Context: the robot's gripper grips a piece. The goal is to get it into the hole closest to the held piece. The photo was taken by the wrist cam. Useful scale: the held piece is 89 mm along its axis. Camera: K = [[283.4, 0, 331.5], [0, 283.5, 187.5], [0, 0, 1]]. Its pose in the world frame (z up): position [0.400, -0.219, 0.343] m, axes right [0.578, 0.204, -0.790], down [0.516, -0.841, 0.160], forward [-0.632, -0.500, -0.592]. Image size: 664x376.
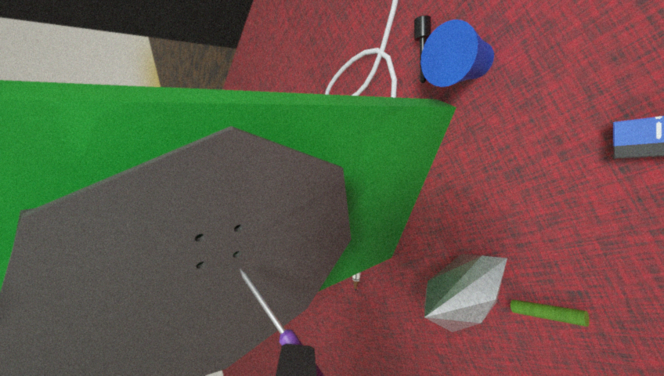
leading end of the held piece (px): (240,269)
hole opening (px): (237,254)
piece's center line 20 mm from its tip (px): (266,307)
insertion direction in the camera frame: [-0.58, -0.52, 0.63]
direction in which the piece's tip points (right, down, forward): [-0.64, -0.70, 0.30]
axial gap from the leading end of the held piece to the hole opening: 8.8 mm
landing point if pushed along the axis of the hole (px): (233,255)
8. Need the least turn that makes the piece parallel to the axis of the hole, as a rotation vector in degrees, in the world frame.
[0, -13, 18]
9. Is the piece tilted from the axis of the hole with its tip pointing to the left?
yes
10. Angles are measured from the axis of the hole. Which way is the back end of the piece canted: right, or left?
It's canted right.
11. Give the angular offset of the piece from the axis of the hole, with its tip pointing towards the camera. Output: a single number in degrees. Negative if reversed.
21
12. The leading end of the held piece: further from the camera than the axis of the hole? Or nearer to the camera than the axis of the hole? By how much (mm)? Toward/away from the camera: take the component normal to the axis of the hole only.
0.7 mm nearer
